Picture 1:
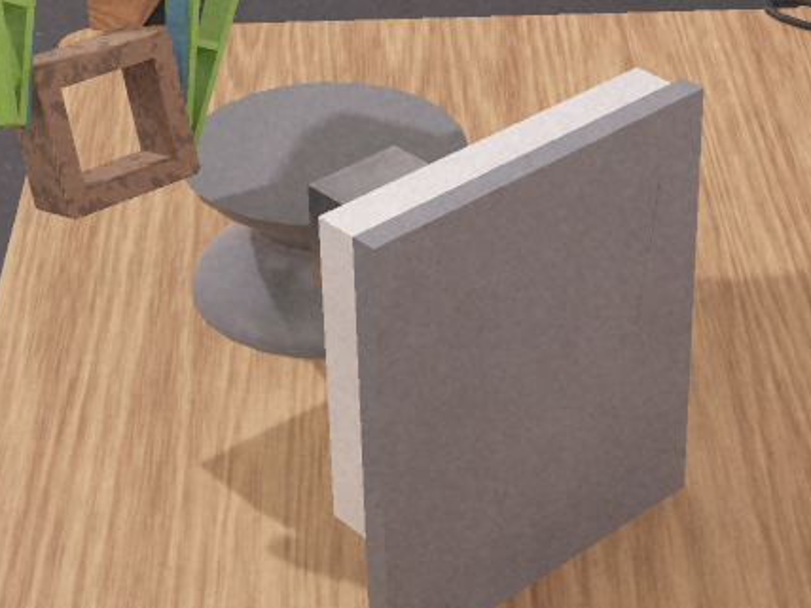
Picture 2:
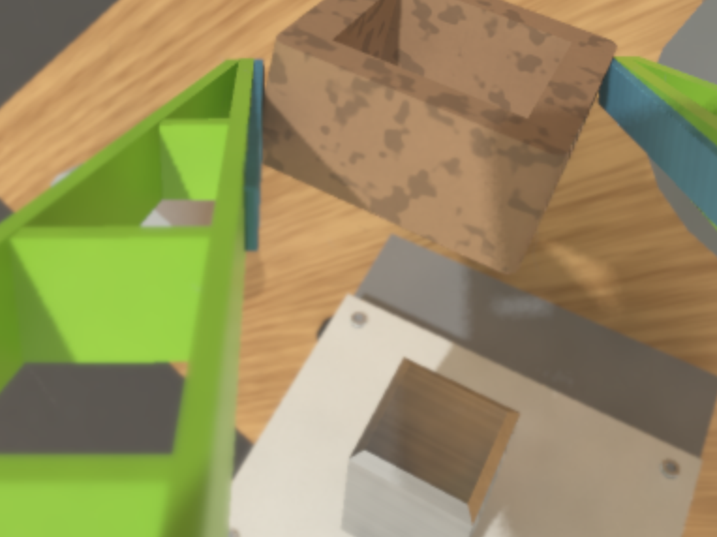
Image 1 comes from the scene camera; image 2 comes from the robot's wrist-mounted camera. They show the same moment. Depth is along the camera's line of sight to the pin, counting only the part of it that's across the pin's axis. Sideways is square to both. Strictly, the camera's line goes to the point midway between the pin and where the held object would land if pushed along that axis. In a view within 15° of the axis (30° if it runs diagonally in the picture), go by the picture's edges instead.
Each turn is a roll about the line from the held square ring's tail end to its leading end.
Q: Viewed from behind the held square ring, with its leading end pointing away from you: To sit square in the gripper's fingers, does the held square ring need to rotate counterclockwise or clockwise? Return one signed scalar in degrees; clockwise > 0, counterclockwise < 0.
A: -27
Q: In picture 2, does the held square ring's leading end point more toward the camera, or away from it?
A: Away
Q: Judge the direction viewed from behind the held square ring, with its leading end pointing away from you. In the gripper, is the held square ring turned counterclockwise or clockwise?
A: Clockwise
